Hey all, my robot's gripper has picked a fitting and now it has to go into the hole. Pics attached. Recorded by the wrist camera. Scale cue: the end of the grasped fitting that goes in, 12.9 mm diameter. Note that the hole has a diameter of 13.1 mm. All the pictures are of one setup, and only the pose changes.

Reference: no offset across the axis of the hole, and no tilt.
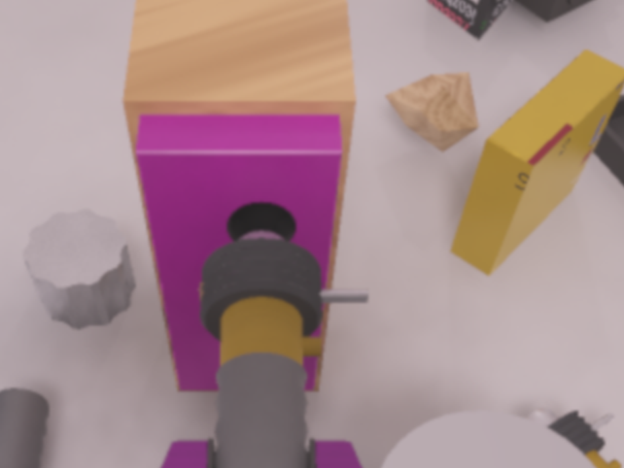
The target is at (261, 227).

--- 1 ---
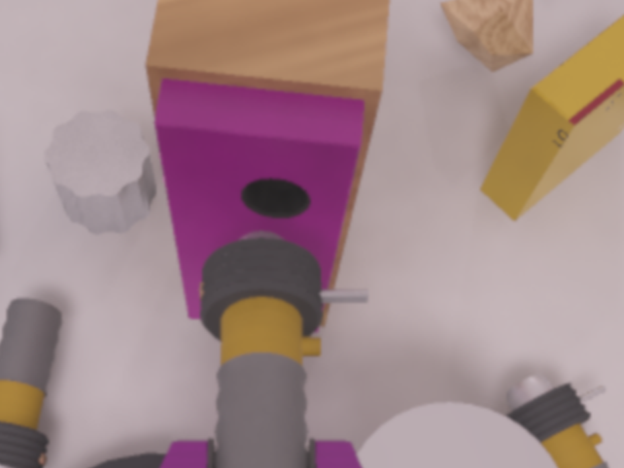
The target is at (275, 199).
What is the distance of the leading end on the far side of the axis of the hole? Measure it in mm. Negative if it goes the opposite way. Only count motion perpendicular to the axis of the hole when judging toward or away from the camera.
0.2

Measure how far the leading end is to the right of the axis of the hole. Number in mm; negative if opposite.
-1.6

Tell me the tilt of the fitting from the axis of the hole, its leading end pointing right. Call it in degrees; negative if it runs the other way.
-6

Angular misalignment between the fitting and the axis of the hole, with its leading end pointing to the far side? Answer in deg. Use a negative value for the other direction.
12

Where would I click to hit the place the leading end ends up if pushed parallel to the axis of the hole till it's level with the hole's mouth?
(268, 198)

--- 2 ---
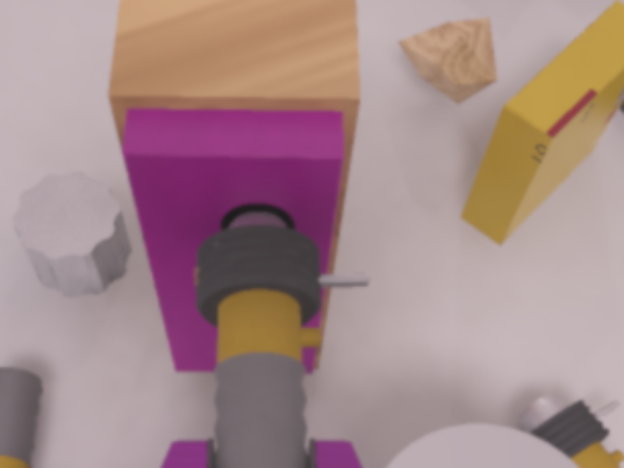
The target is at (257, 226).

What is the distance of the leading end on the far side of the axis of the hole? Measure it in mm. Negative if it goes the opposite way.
0.0

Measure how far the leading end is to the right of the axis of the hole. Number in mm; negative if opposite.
0.0

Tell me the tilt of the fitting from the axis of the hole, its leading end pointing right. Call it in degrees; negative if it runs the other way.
-2

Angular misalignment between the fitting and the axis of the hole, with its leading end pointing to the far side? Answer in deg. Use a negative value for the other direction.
-2

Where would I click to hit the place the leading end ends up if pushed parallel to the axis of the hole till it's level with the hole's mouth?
(257, 226)

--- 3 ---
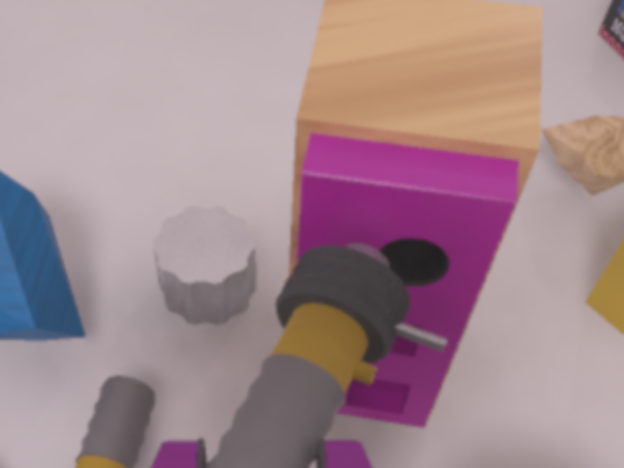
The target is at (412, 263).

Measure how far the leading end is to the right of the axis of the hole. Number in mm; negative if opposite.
-9.2

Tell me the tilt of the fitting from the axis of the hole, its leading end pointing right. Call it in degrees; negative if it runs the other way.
14

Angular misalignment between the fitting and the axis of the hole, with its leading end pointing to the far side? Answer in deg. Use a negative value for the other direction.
0

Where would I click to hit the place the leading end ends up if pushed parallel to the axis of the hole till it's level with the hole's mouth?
(365, 256)

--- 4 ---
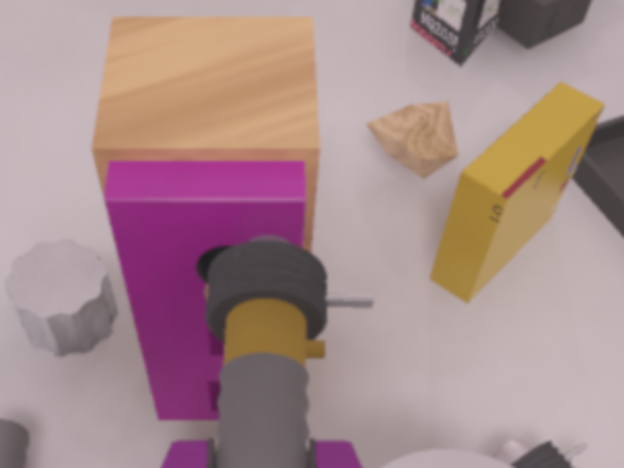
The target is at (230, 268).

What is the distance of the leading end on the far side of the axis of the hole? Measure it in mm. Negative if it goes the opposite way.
-5.2

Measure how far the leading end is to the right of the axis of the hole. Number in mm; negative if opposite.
7.8

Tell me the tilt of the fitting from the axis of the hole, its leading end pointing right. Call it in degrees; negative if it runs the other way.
2

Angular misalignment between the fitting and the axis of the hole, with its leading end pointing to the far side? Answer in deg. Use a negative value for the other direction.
1

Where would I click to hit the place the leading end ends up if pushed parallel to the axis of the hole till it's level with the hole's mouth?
(268, 252)

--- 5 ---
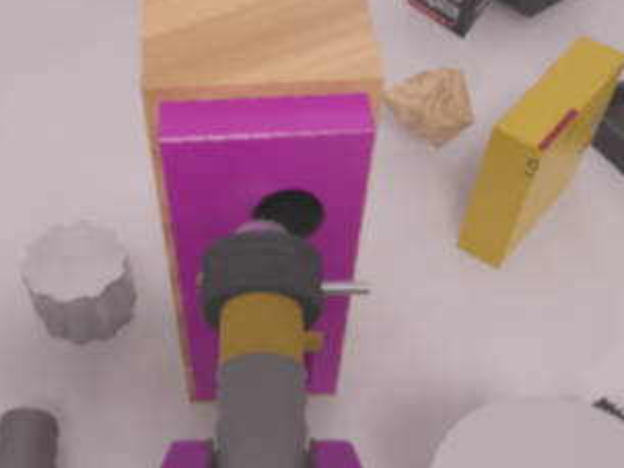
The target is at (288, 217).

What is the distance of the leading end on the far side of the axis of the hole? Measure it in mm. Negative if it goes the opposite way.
2.4

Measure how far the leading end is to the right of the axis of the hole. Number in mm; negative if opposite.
-5.6

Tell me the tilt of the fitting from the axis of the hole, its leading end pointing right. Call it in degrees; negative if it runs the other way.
4

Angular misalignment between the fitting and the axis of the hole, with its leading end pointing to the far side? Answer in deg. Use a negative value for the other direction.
-6

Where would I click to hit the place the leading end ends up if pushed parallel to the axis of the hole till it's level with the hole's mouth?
(260, 229)

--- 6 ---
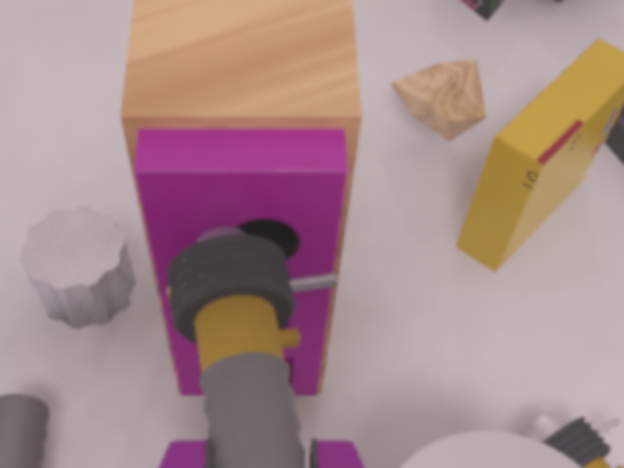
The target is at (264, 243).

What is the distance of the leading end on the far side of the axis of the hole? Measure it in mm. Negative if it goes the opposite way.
-0.4

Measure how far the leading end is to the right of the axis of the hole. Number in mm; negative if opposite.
-8.3

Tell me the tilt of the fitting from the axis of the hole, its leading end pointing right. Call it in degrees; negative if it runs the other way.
-9

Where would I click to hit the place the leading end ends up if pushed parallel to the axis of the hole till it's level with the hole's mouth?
(222, 240)

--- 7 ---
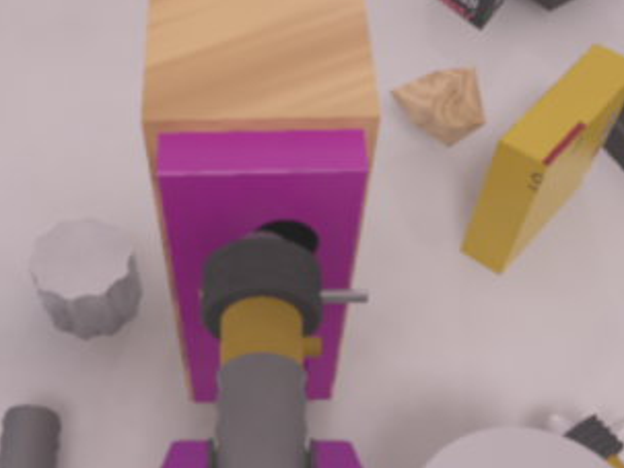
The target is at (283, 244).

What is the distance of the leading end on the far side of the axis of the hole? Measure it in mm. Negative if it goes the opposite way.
0.8

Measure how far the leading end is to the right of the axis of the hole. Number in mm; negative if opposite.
-4.4

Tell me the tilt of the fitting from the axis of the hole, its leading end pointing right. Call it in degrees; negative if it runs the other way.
2

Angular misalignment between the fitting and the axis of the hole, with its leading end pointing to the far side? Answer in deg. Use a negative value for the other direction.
1

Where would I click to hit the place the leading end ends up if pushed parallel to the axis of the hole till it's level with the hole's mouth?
(261, 248)
